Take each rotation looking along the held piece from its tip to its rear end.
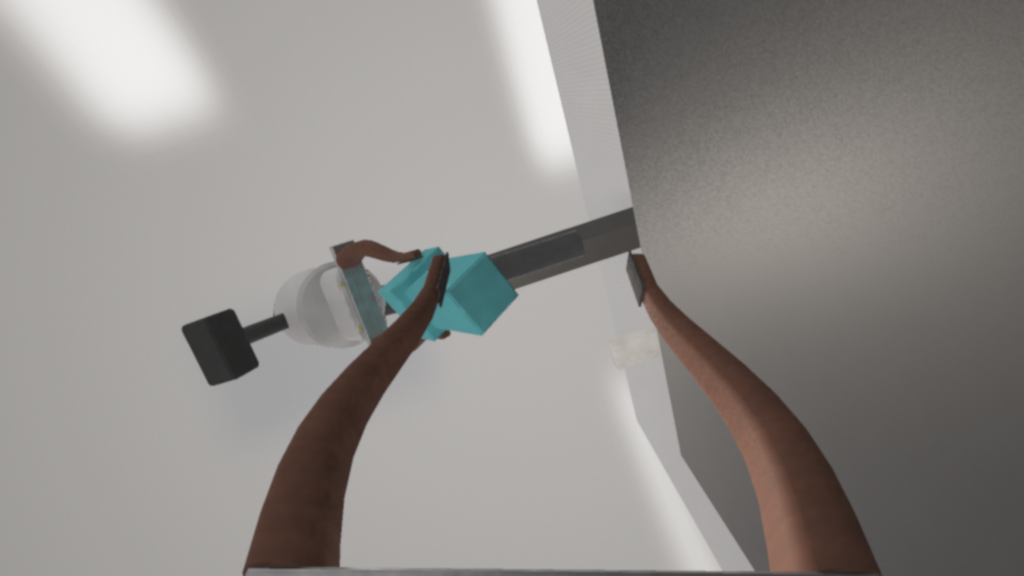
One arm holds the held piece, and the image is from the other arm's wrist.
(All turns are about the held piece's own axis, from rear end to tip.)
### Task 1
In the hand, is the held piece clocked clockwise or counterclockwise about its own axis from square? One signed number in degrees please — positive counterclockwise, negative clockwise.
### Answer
+21
